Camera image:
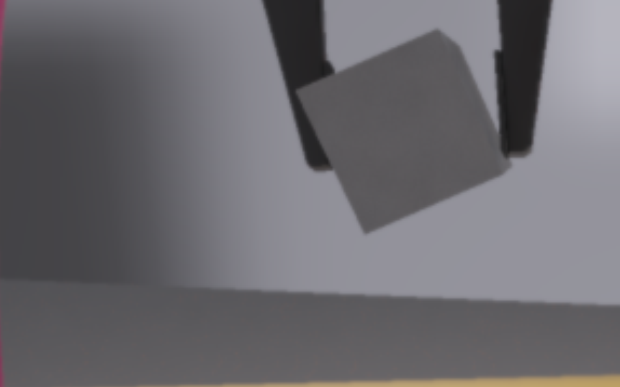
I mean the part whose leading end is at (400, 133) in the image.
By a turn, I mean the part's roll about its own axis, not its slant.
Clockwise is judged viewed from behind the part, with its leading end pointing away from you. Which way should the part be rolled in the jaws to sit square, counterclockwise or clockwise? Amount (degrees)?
Counterclockwise, 19°

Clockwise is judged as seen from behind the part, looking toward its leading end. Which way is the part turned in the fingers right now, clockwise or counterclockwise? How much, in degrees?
Clockwise, 19°

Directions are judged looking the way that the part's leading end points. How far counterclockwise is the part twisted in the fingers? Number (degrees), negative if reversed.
-19

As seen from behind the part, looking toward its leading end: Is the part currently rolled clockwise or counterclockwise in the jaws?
Clockwise
